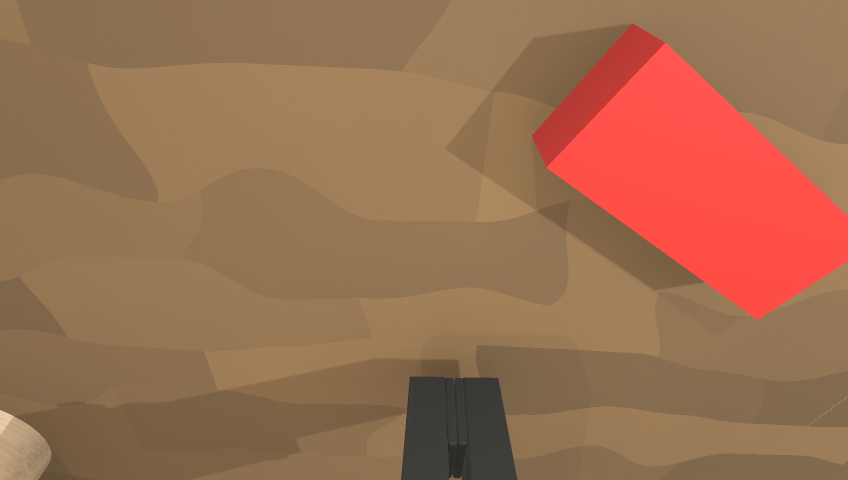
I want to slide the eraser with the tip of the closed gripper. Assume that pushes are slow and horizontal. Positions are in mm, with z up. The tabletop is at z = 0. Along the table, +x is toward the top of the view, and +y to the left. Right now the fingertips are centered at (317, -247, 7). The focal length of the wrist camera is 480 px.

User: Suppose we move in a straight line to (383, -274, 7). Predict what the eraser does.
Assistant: It slides, and turns clockwise by about 35° (seen from above).

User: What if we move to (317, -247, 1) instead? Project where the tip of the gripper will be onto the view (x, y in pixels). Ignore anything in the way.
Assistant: (450, 379)

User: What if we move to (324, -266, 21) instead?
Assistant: (544, 433)
